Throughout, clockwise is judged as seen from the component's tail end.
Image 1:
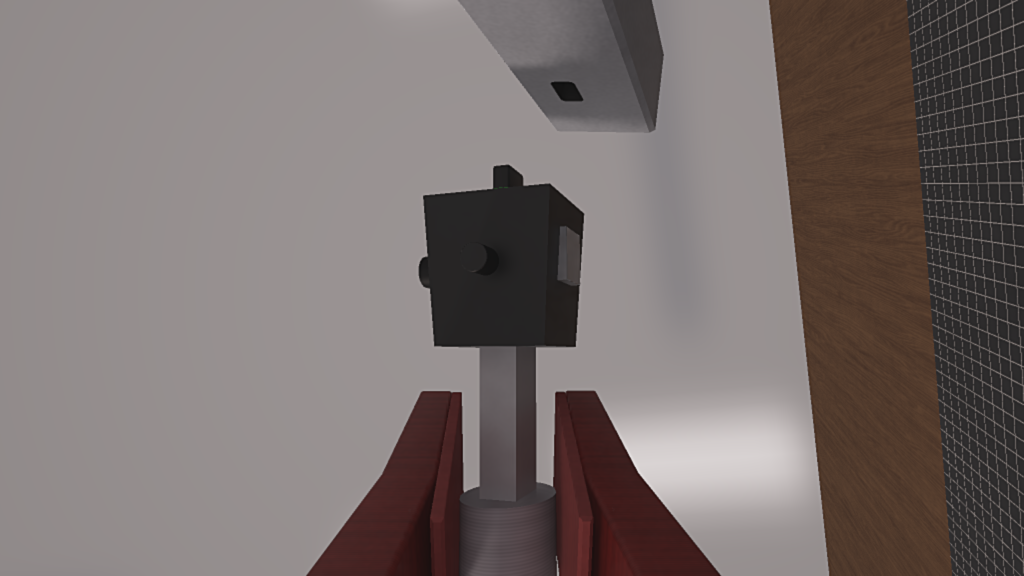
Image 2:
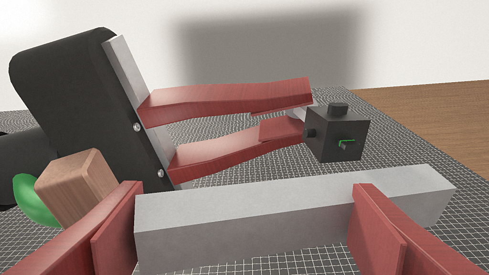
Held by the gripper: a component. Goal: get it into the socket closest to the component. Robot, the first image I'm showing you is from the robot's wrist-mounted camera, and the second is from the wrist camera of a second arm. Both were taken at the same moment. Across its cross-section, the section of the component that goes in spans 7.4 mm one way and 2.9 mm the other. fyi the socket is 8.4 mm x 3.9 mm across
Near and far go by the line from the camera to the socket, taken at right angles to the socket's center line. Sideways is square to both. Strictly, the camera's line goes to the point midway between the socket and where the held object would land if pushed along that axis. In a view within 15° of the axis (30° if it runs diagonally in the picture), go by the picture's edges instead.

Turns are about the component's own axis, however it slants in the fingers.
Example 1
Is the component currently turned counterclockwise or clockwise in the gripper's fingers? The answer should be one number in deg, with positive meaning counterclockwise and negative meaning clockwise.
21
